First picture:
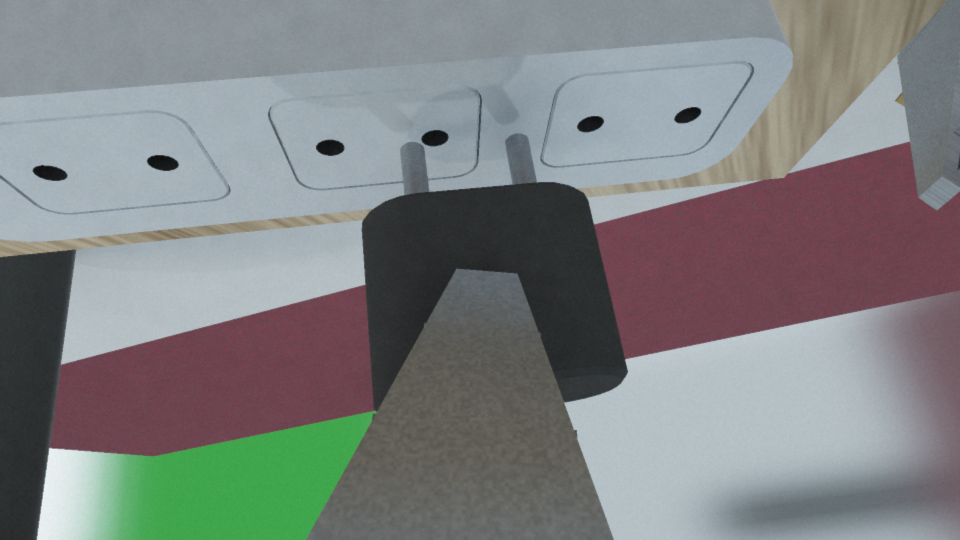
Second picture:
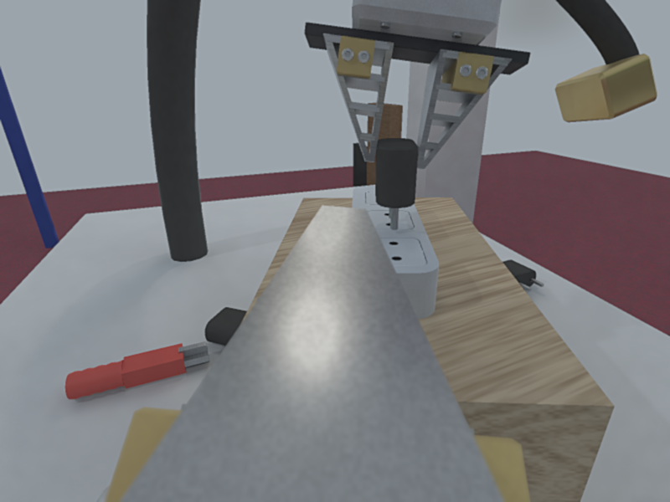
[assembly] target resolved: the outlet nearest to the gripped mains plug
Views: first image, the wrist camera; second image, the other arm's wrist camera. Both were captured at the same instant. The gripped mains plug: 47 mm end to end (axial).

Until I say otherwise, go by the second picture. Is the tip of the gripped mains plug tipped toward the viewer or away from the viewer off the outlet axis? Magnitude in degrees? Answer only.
0°
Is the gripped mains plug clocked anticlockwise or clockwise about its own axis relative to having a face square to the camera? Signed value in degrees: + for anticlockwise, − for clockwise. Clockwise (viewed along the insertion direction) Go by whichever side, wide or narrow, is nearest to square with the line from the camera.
4
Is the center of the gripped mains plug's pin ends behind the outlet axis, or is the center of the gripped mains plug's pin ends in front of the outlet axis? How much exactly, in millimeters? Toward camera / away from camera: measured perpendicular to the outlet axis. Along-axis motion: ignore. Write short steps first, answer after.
The second picture: tip at (393, 223), outlet at (388, 219)
The first picture: tip at (464, 142), outlet at (383, 143)
Let g be the gap along the axis, d the offset away from the second picture's camera, and s the offset to the right in the second picture
s ≈ 2.7 mm
In the second picture it looks -2.3 mm out along the axis: 0.94 g + 0.33 d = -2.3
In the first picture it looks 14.5 mm across the axis (right is positive): -1.0 d + 0.03 s = 14.5
Solving: g = 2.6 mm, d = -14.4 mm
Answer: 14.4 mm in front
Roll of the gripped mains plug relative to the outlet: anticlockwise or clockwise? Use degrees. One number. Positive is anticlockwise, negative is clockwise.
-1
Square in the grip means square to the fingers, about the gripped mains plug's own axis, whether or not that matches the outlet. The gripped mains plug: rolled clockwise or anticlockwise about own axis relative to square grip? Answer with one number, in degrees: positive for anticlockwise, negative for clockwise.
0
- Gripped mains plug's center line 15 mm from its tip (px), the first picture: (475, 216)
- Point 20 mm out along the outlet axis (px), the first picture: (391, 241)
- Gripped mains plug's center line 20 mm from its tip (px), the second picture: (394, 190)
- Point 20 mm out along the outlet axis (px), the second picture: (390, 188)
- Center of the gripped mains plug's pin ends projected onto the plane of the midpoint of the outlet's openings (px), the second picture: (393, 227)
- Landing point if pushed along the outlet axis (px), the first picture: (462, 131)
